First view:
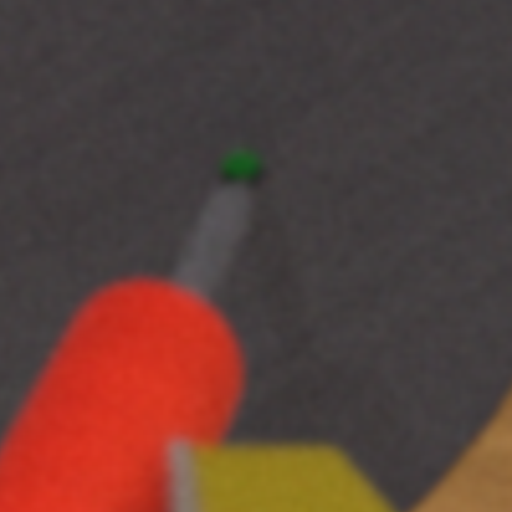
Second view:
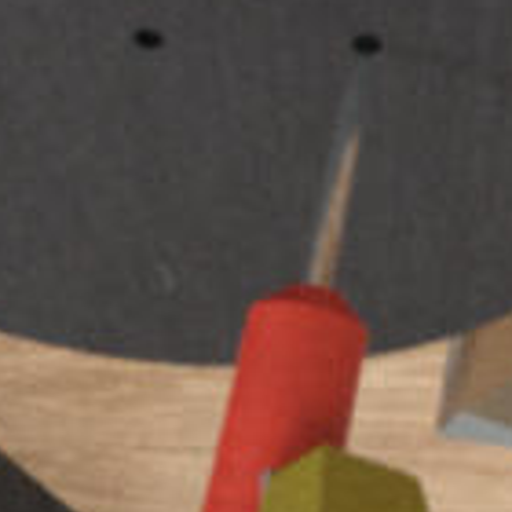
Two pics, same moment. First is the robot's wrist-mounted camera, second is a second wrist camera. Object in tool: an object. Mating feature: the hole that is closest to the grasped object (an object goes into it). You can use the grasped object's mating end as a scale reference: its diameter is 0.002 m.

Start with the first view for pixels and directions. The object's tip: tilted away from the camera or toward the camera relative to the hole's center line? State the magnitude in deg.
away, 2.2°
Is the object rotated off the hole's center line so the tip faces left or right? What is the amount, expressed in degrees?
right, 13.9°
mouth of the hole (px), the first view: (242, 171)
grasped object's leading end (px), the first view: (243, 181)
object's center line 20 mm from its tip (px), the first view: (154, 362)
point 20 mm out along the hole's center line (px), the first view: (260, 363)
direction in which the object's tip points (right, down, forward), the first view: [0.31, -0.23, 0.92]
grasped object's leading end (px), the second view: (366, 56)
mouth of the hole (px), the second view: (366, 44)
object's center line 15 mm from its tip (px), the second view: (324, 250)
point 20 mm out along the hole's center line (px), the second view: (354, 287)
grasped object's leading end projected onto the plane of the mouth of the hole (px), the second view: (367, 44)
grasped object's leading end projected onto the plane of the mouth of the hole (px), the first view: (243, 171)
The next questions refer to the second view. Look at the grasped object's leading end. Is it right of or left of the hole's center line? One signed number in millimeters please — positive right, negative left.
0.0
